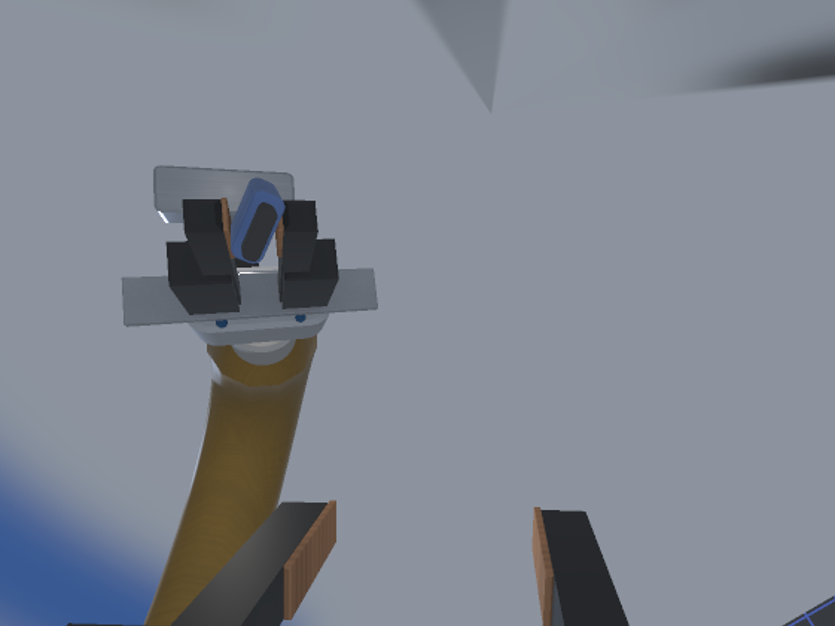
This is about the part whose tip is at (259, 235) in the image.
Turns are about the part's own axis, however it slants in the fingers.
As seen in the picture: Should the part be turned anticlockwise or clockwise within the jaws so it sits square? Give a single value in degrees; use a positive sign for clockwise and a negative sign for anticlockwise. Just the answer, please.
-25
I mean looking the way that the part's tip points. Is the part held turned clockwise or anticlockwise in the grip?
Anticlockwise
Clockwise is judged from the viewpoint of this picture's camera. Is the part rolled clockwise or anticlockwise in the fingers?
Clockwise
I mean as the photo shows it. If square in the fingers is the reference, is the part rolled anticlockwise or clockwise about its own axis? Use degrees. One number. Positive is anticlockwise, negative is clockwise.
-25
